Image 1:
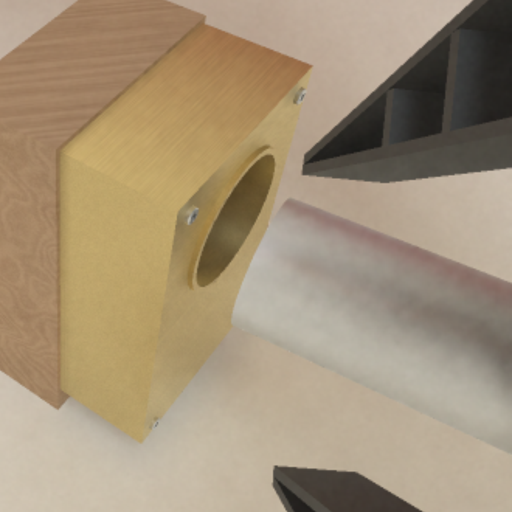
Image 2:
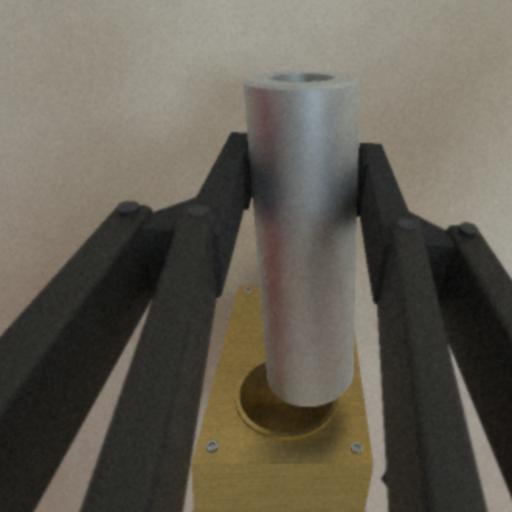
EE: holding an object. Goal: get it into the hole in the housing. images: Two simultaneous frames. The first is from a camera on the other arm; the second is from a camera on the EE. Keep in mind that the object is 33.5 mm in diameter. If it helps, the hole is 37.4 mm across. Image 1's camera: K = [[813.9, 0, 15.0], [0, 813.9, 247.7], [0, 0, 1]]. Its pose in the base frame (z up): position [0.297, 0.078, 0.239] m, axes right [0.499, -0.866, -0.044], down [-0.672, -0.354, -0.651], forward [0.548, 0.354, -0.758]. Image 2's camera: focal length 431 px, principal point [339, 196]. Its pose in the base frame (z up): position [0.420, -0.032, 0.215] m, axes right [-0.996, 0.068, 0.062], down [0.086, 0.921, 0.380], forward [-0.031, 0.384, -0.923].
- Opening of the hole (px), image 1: [236, 222]
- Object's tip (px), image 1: [262, 262]
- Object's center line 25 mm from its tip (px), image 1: [366, 306]
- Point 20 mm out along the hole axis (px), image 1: [310, 259]
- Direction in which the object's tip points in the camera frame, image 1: [-0.83, -0.40, 0.40]
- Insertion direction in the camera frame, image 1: [-0.77, -0.46, 0.44]
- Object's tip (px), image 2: [310, 370]
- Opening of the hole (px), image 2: [287, 391]
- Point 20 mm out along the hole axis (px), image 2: [290, 351]
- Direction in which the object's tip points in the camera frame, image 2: [0.00, 0.92, 0.39]
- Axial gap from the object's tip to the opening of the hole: 11.6 mm
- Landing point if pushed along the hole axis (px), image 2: [308, 393]
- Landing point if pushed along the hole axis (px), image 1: [219, 240]
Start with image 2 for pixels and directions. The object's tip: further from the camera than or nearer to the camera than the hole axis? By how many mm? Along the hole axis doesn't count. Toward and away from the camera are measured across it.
Nearer, 0.3 mm
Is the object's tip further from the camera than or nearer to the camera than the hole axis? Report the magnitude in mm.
Nearer, 0.3 mm
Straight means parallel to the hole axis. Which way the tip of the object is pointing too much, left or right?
It points too much to the right.
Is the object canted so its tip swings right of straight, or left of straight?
Right
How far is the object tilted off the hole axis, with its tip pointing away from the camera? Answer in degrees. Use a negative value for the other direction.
1
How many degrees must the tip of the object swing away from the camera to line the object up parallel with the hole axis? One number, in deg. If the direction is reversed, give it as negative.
-1
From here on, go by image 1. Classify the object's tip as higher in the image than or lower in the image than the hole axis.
Lower
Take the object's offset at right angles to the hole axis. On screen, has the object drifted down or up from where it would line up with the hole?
Down
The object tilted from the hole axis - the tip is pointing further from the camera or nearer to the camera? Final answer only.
Nearer
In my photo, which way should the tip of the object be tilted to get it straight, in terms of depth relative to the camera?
Away from the camera
